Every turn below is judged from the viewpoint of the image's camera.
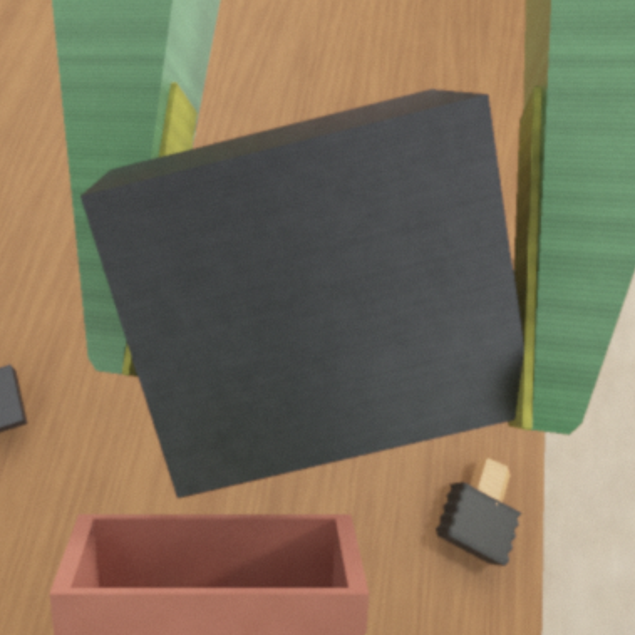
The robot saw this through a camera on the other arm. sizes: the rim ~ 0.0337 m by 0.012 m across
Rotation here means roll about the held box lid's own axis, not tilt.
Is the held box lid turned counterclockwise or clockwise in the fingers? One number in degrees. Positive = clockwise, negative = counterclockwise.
-17
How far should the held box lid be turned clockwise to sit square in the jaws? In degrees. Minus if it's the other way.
17
